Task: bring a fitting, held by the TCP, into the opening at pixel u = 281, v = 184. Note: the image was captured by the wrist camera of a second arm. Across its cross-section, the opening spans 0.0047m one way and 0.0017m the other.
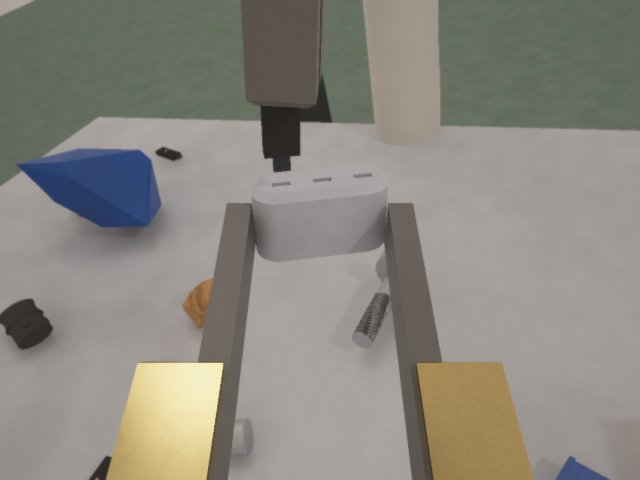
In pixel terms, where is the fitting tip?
(281, 170)

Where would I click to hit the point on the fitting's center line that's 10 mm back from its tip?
(280, 132)

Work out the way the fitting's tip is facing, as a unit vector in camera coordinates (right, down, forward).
[-0.02, 0.78, 0.63]

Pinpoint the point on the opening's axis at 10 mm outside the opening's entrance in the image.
(278, 148)

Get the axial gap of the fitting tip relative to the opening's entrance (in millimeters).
7

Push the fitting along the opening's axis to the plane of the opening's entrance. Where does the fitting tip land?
(283, 195)

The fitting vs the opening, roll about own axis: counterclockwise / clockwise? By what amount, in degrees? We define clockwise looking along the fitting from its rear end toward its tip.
2 deg counterclockwise

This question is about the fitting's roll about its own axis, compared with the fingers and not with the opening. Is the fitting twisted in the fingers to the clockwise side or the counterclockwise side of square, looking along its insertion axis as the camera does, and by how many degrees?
the counterclockwise side, 16 degrees

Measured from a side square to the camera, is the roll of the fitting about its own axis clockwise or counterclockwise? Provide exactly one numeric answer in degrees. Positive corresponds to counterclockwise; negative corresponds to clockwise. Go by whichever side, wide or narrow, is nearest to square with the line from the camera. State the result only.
8

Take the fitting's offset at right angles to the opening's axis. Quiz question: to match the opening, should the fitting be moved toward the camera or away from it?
Away from it

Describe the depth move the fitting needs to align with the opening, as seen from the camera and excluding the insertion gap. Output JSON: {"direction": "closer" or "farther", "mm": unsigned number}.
{"direction": "farther", "mm": 5}

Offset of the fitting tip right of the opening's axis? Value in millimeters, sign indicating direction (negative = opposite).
0

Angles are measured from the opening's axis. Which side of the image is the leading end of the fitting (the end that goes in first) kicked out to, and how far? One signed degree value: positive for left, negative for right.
2°

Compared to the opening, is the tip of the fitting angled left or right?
Left.
